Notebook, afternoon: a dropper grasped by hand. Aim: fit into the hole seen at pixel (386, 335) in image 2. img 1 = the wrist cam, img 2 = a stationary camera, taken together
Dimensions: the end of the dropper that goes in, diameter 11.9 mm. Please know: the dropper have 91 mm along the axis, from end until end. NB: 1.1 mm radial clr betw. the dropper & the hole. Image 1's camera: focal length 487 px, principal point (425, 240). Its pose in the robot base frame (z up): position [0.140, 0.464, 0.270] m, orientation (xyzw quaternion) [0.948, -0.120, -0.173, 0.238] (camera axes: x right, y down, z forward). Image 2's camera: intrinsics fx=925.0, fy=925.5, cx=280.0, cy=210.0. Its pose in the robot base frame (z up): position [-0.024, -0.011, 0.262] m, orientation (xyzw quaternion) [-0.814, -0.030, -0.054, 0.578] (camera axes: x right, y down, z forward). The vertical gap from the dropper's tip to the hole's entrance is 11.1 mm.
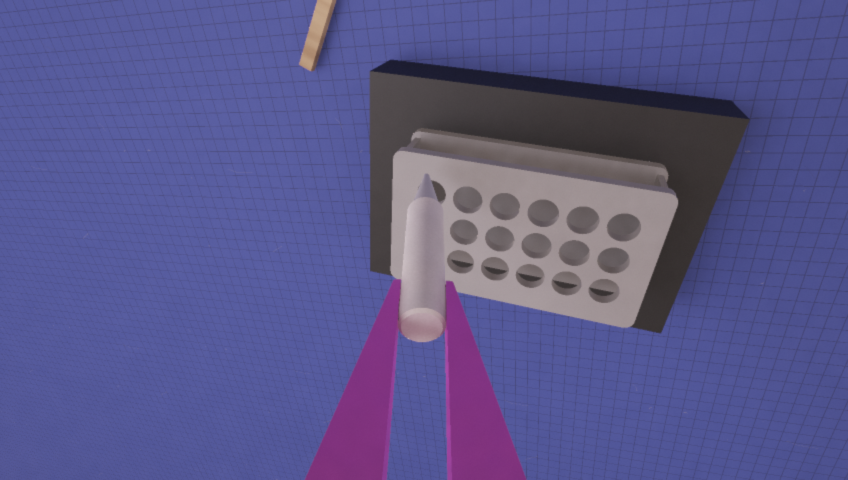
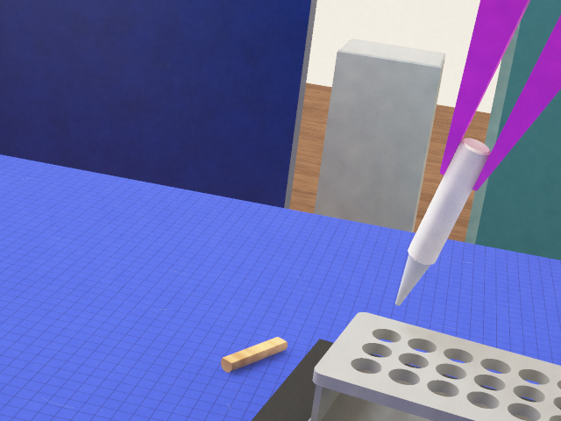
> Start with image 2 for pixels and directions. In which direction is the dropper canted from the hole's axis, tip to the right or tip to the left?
Left

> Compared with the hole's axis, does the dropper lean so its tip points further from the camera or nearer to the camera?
Further

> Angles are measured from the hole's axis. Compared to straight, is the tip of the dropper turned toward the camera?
No

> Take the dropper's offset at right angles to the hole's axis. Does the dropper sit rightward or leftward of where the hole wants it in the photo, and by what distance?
Rightward, 2.4 mm

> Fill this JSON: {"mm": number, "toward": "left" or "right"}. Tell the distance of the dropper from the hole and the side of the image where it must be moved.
{"mm": 2.4, "toward": "left"}

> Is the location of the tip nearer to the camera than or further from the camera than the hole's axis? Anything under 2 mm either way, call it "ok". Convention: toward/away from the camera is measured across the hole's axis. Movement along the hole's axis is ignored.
Further

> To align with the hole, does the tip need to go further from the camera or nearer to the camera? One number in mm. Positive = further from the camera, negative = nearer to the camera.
-13.7
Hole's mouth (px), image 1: (431, 193)
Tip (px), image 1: (426, 175)
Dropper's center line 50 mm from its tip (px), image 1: (424, 243)
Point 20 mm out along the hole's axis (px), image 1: (419, 212)
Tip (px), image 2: (397, 304)
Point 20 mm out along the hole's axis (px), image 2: (393, 297)
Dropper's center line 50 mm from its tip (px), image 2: (439, 220)
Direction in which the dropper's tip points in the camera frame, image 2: [-0.33, 0.82, 0.47]
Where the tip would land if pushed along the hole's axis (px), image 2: (393, 324)
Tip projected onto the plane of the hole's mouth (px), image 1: (433, 166)

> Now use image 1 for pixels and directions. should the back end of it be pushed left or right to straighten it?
left
